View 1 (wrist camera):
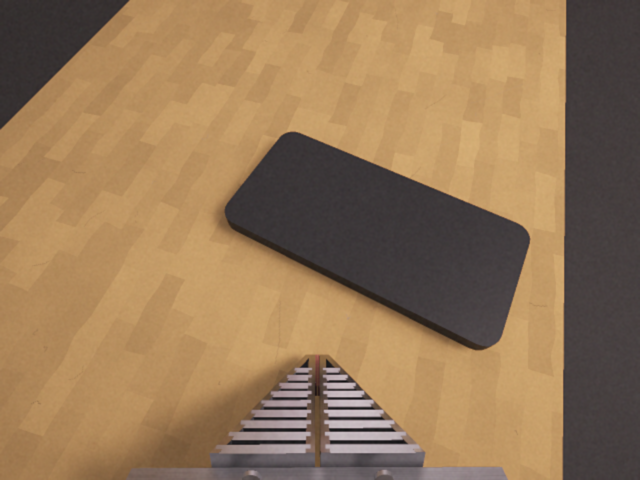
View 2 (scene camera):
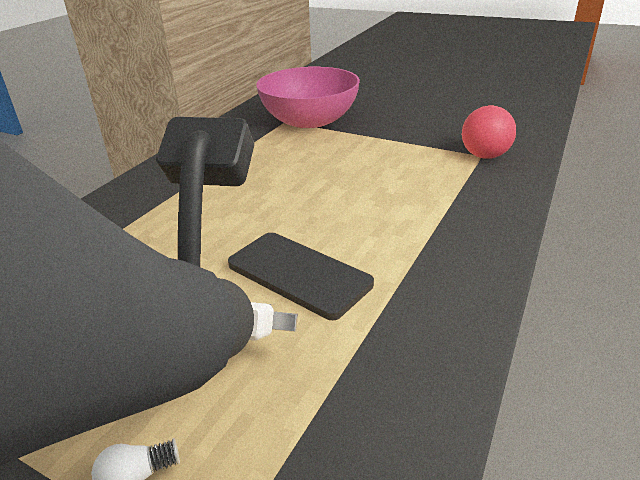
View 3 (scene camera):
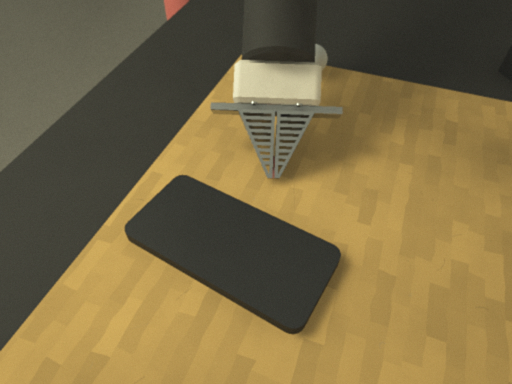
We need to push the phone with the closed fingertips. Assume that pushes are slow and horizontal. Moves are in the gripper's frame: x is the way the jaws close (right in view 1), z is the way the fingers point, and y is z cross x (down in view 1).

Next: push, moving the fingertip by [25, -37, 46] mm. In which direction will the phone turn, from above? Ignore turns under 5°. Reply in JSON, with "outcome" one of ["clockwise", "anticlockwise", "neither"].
{"outcome": "neither"}

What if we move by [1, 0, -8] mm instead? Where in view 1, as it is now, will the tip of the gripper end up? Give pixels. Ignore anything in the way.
[319, 372]

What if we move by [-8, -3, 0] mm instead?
[297, 352]
